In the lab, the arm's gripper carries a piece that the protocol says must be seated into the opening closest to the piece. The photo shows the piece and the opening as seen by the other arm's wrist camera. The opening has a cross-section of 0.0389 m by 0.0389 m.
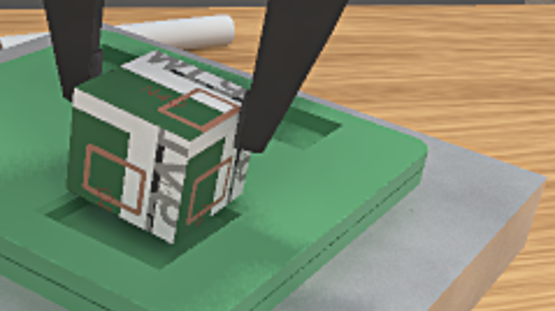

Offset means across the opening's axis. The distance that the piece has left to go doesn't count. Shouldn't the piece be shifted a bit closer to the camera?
Yes

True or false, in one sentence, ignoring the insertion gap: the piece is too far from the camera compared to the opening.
True, it is too far from the camera.

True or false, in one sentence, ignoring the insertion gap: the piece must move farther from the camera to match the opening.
False, it must not move farther from the camera.

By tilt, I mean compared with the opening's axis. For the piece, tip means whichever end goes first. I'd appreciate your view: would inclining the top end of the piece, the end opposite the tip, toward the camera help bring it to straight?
No

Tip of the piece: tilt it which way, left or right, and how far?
4° to the right

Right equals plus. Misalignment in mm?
3 mm

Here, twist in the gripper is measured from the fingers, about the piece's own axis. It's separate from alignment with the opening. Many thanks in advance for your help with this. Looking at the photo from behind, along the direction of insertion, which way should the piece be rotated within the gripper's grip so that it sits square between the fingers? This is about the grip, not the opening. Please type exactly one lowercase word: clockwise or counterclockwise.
counterclockwise

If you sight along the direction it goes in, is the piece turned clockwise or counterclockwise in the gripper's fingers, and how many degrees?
Clockwise, 18 degrees

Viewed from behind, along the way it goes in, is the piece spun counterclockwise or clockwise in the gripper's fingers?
clockwise
